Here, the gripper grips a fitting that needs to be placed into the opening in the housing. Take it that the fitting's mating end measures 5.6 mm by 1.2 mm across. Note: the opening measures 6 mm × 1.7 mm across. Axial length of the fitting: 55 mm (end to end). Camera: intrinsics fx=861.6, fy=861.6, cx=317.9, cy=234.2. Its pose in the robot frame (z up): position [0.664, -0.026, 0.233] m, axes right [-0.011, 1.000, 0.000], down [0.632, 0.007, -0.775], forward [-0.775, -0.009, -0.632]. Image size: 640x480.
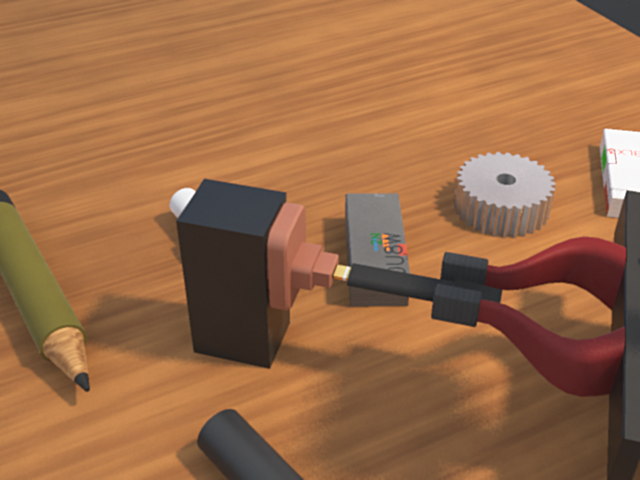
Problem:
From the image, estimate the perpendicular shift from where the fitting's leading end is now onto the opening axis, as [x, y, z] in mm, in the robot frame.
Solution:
[0.0, 0.0, 0.0]
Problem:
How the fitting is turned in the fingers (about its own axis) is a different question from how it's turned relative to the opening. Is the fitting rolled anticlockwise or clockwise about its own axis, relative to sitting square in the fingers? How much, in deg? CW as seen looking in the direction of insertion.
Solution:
Hard to tell from this view: somewhere between 15 deg clockwise and 14 deg anticlockwise. I'd look again from closer, or from another side.
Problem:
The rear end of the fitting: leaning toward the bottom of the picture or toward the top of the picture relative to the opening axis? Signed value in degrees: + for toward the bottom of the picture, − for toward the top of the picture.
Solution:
0
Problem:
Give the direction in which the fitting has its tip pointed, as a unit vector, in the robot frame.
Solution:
[-0.26, -0.96, 0.00]
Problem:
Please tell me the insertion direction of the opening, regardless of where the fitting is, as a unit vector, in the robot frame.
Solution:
[-0.26, -0.96, 0.00]
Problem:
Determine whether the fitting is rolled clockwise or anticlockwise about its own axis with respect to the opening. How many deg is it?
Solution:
Unclear from this view: probably between 15 deg clockwise and 13 deg anticlockwise. I'd look again from closer, or from another side.
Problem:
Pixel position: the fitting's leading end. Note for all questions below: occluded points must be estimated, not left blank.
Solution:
[335, 271]
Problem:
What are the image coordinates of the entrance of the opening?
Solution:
[334, 271]
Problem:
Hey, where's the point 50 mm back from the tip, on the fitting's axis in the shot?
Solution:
[485, 299]
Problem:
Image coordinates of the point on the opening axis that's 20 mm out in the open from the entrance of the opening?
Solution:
[393, 282]
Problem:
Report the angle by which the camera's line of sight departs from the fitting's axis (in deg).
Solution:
79 deg
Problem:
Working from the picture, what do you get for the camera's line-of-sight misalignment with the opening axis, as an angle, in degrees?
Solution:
79 deg
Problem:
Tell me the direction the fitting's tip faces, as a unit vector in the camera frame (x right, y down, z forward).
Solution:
[-0.96, -0.17, 0.21]
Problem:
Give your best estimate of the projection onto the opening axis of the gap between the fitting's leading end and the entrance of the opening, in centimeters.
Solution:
0.03 cm
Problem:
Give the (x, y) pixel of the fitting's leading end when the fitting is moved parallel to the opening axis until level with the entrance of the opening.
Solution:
[334, 271]
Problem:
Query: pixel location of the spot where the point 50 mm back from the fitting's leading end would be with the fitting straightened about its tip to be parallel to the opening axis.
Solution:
[485, 299]
